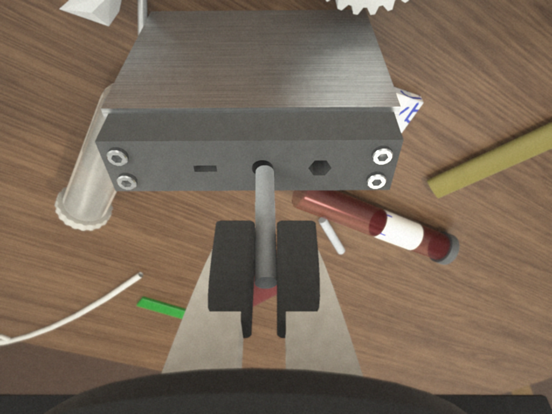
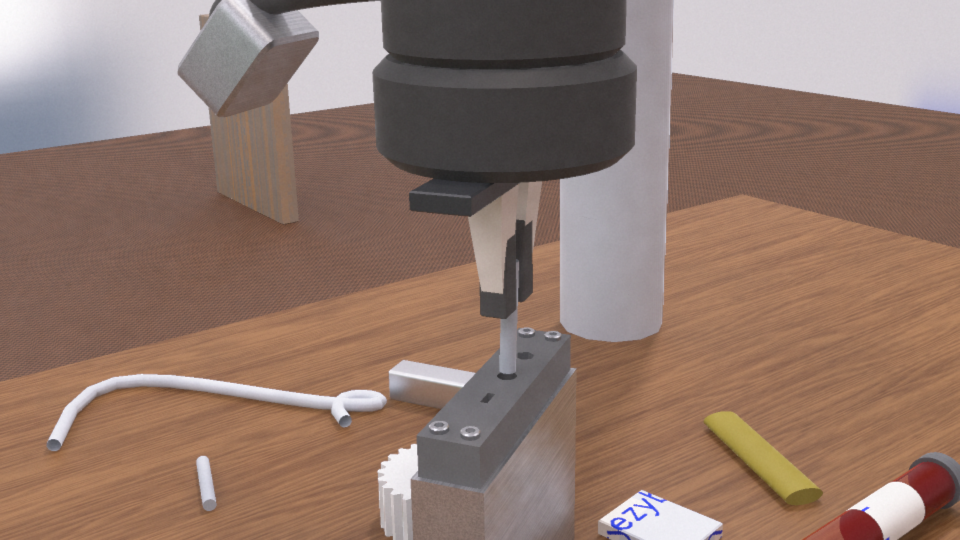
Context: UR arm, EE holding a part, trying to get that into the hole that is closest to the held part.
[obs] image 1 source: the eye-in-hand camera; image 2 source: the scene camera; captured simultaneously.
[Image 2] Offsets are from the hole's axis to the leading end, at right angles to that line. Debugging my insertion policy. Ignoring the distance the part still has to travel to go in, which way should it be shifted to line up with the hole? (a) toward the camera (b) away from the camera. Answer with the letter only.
a
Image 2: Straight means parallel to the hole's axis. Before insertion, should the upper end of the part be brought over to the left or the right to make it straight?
left
